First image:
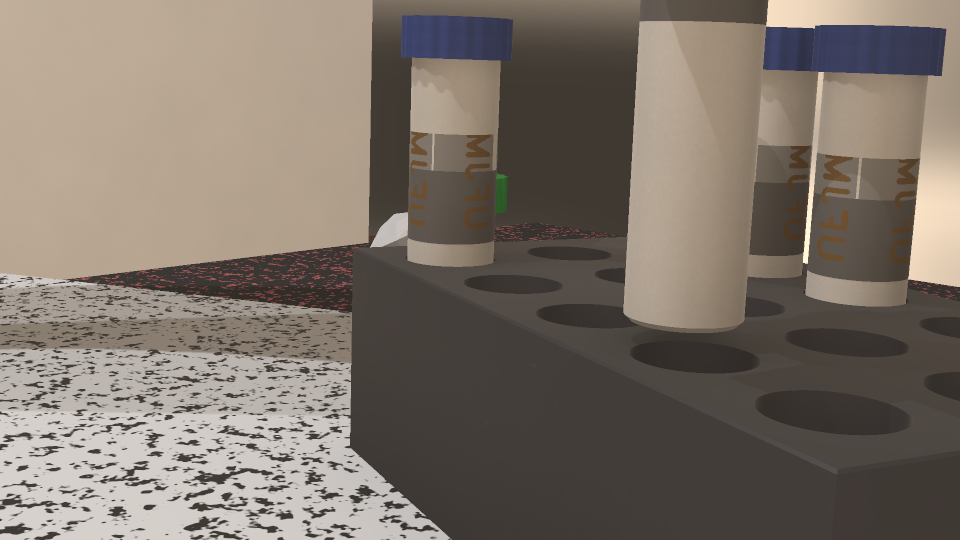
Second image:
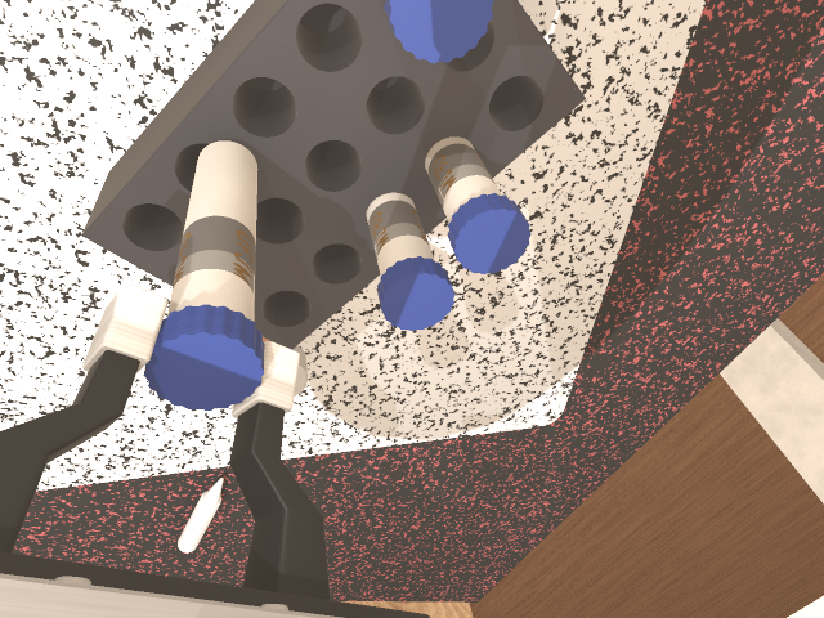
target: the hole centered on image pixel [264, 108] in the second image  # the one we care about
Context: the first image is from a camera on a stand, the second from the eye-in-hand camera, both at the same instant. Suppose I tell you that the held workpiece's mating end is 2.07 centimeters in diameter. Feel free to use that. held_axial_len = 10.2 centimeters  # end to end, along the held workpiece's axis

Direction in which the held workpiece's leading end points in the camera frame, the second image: [-0.20, -0.63, 0.75]
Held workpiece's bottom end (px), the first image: (682, 320)
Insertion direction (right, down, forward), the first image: [-0.03, 0.98, 0.18]
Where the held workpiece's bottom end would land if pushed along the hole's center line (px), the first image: (681, 343)
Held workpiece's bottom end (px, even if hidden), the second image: (228, 166)
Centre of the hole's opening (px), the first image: (592, 315)
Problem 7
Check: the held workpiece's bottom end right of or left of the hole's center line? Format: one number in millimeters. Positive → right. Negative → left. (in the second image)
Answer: -11.2
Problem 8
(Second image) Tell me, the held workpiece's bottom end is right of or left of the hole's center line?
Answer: Left
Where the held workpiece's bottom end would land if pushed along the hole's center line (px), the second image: (228, 161)
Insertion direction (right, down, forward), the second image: [-0.20, -0.63, 0.75]
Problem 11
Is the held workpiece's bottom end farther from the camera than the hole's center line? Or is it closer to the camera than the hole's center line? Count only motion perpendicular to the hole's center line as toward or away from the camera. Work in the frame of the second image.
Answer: Farther
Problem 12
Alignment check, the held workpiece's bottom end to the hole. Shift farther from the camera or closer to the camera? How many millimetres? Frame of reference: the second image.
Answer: Closer, 22.0 mm
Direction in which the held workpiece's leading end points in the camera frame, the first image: [-0.03, 0.98, 0.18]
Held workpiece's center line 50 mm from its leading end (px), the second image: (219, 244)
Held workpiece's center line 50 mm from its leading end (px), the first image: (702, 27)
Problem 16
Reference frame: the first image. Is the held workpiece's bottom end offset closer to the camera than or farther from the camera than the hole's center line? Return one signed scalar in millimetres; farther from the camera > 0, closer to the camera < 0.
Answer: -18.5
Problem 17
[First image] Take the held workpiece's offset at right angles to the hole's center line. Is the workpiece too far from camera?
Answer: No
